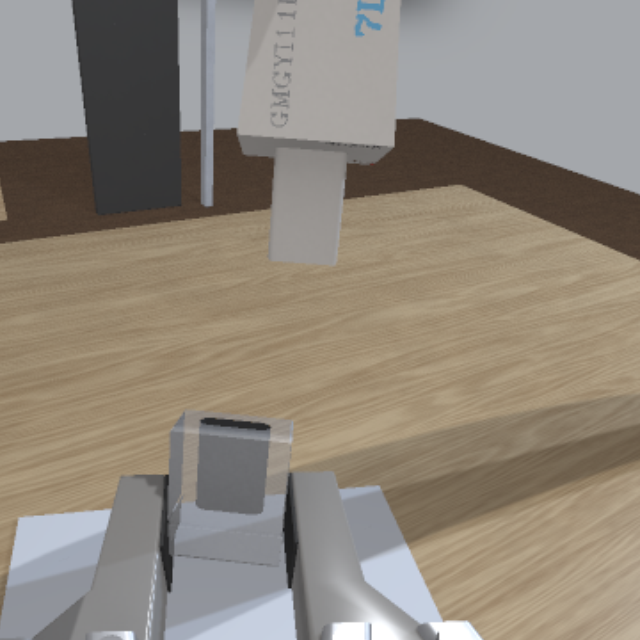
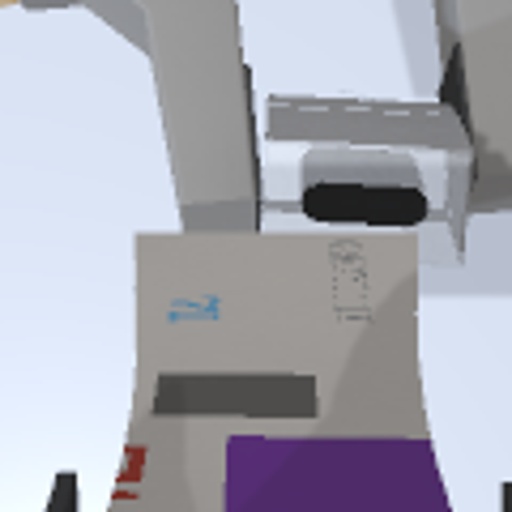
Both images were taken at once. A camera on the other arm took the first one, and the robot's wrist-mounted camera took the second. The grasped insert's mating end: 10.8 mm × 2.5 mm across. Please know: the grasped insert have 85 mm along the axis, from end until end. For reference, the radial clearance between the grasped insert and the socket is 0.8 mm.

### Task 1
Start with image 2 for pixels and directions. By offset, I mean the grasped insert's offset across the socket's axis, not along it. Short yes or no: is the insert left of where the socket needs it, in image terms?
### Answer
Yes

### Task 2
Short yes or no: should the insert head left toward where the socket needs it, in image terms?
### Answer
No
